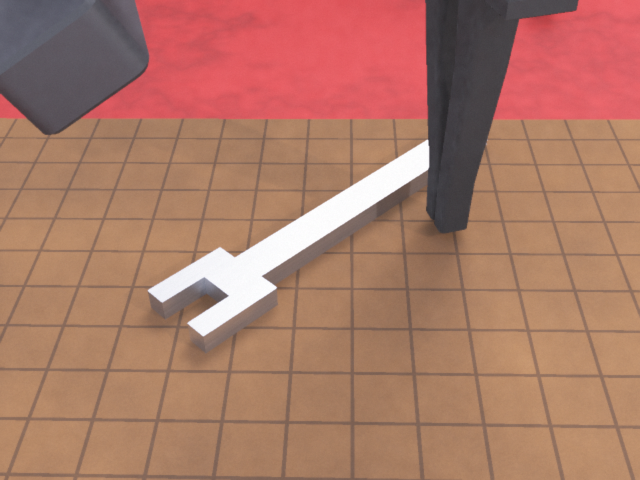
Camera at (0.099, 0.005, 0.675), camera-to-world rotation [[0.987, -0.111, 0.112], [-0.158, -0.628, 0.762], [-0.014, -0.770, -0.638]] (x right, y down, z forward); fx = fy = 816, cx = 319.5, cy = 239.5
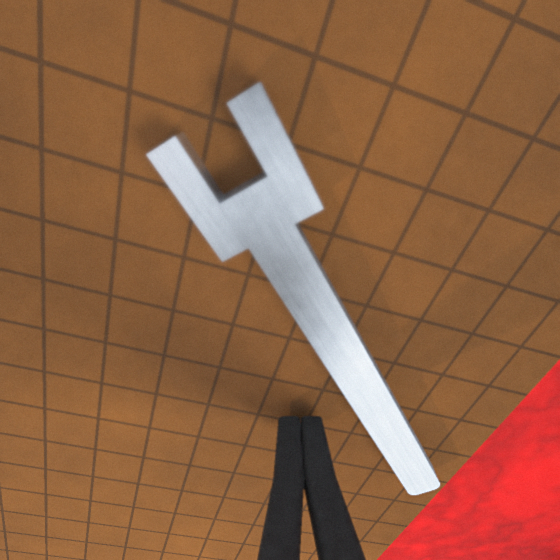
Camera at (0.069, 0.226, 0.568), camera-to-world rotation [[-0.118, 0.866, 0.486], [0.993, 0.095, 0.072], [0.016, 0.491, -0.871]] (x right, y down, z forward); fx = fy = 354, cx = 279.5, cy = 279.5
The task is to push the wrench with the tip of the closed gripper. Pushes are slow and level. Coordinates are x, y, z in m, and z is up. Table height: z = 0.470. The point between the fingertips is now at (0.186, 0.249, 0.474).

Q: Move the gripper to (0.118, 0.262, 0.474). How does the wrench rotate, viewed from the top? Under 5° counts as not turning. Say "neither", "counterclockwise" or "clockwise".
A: counterclockwise

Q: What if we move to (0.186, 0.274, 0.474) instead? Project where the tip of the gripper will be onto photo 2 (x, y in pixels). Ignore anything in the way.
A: (361, 430)

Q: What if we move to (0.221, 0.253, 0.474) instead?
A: (295, 479)
